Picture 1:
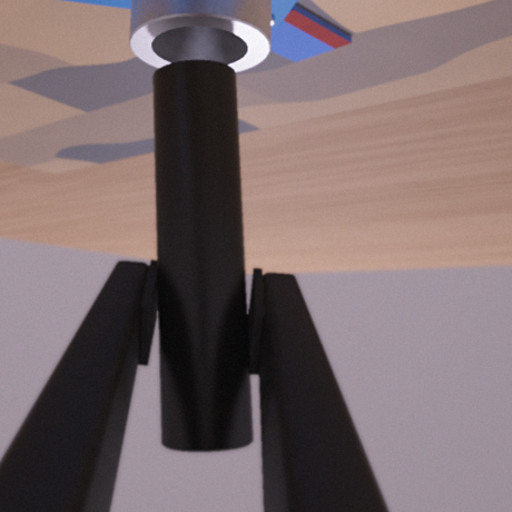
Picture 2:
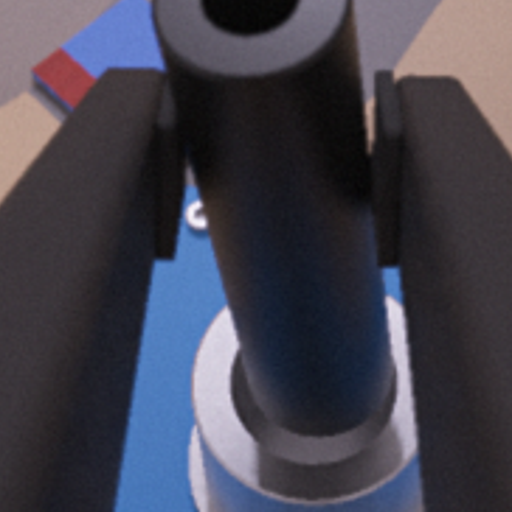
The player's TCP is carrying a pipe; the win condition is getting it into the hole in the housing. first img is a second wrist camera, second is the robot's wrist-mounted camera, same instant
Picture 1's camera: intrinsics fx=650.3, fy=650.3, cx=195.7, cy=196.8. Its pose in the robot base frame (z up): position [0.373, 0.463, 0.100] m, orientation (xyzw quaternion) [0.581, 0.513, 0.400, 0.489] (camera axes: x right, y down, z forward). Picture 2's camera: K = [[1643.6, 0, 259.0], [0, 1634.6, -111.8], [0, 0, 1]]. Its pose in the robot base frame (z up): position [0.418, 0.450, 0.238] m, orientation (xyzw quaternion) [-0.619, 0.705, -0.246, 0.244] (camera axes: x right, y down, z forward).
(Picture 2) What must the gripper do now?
Tilt the pipe's rear end 4° right, pivoting on its leading end. Shift the pipe 1 mm to the far side. Then slide it straight in.
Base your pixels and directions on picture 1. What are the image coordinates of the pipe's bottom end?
[194, 76]
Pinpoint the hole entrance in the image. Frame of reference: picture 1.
[199, 48]
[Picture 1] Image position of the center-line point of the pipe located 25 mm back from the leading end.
[198, 188]
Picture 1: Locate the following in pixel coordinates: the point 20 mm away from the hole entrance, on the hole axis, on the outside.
[196, 135]
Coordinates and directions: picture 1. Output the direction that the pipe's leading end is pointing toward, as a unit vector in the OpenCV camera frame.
[-0.03, -0.98, 0.19]
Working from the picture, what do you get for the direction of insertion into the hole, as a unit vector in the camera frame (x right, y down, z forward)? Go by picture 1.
[0.04, -0.98, 0.20]
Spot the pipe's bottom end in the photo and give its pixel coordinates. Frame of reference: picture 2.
[320, 366]
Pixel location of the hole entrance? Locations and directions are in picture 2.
[313, 380]
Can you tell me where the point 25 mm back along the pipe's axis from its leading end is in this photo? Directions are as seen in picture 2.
[301, 269]
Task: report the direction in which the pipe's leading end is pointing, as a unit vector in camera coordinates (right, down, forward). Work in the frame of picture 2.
[0.11, 0.65, 0.75]
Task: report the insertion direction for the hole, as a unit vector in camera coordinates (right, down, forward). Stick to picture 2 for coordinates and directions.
[0.04, 0.65, 0.76]
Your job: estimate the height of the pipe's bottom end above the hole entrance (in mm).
7
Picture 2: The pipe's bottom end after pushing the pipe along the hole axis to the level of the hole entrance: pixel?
[320, 389]
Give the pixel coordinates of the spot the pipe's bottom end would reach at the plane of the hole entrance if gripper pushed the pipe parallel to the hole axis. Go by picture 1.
[195, 46]
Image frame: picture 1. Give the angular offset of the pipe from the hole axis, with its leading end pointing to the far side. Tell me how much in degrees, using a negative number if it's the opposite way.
0
